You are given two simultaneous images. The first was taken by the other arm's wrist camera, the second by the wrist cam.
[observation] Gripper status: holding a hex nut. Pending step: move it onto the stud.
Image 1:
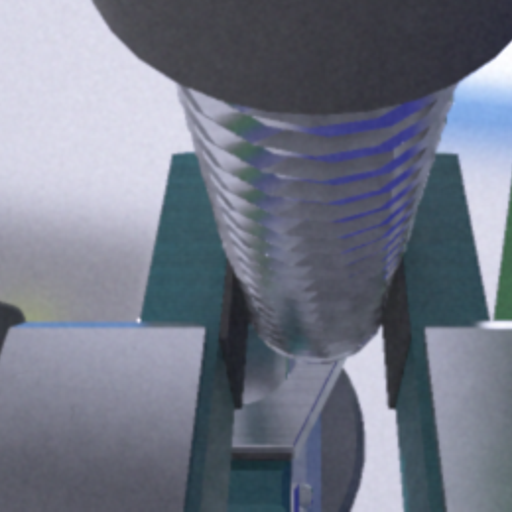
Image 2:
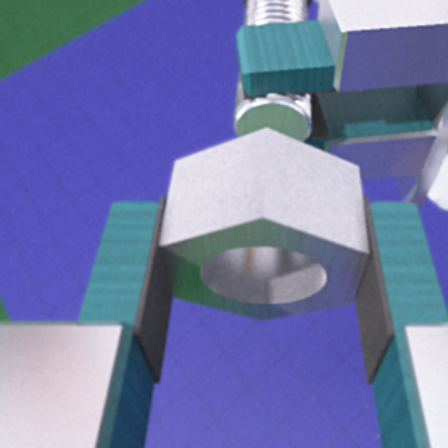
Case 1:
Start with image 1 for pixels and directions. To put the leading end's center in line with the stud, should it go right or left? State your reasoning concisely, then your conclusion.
Leading end at (239, 334), stud at (315, 284)
Gap along the axis ≈ 28.0 mm
Pushed straight on, it lands at (220, 279)
Its miss has a component of 92.8 px left
Scale that way ≈ 7.68 px/mm
Offset = 92.8 / 7.68 = 12.1 mm
=> right

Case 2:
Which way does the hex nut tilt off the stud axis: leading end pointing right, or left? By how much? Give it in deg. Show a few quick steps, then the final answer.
Leading end at (239, 334)
10 mm back along its center line: (245, 348)
If it were straight, that would be at (245, 348)
The difference has a component of 0.0 px left
At about 5.74 px/mm, that's 0.0 / 5.74 = 0.0 mm
Its rear end leans asin(0.0 / 10) = 0° that way
=> 0 degrees

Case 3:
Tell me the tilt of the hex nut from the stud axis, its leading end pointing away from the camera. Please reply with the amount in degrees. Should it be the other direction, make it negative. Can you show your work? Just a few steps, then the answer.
Leading end at (239, 334)
10 mm back along its center line: (245, 348)
If it were straight, that would be at (245, 348)
The difference has a component of 0.0 px away from the camera
At about 5.99 px/mm, that's 0.0 / 5.99 = 0.0 mm
Its rear end leans asin(0.0 / 10) = 0° that way
=> 0

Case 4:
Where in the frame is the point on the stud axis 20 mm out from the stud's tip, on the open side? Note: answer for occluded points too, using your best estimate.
(315, 325)

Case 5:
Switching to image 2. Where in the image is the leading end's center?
(266, 192)

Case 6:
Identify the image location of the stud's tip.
(272, 129)

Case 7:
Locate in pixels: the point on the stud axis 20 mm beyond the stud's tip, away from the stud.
(270, 195)

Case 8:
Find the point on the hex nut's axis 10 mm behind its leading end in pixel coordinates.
(264, 240)

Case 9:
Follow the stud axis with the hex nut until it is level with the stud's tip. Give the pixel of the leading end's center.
(270, 92)

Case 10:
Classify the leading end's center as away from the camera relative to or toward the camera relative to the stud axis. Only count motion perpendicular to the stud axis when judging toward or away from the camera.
toward

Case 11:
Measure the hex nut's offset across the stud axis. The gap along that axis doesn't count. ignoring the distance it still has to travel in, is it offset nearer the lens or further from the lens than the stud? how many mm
nearer the lens, 12.5 mm
